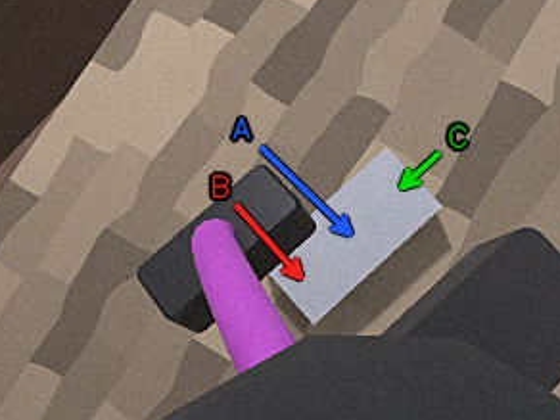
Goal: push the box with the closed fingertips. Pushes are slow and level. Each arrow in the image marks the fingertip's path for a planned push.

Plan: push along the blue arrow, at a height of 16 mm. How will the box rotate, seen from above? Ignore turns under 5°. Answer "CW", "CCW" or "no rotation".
no rotation
